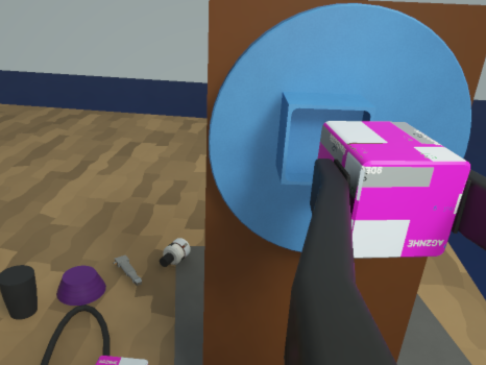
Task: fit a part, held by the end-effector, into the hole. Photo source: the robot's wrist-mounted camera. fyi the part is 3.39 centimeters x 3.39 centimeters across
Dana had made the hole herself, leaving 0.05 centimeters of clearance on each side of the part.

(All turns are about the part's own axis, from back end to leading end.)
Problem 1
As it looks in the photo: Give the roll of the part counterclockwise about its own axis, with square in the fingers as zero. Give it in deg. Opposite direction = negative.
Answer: 0
